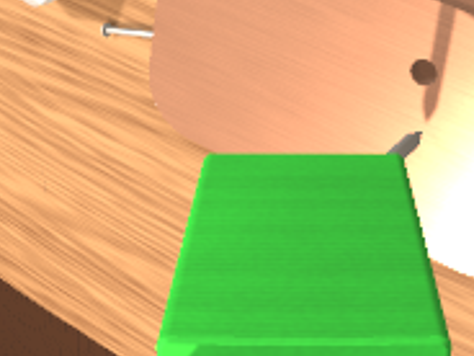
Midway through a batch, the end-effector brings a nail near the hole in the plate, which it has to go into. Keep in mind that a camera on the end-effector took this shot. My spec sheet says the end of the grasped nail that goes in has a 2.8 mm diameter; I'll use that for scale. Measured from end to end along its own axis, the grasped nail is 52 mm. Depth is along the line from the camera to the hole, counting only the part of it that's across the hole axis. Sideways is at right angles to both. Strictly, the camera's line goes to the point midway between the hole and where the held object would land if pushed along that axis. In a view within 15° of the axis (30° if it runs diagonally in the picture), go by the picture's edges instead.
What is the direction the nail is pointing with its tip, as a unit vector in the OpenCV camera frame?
[0.48, -0.28, 0.83]
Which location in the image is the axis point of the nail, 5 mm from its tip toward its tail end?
(410, 142)
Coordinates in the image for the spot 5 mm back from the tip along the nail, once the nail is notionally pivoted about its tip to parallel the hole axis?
(410, 144)
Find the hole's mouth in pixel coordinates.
(423, 72)
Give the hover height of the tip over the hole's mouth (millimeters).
1.7
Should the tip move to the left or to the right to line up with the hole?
Left
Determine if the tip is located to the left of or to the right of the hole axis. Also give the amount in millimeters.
6.6 mm right
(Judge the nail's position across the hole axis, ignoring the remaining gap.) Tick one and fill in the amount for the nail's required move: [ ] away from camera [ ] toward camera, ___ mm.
Toward camera, 7.6 mm
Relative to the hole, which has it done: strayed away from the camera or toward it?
away
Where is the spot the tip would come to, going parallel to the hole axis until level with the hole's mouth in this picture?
(424, 128)
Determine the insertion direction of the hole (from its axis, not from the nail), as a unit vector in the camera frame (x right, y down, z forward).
[0.48, -0.35, 0.81]
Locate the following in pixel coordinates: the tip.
(421, 132)
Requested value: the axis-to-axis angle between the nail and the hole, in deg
4
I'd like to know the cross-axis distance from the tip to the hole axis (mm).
10.1
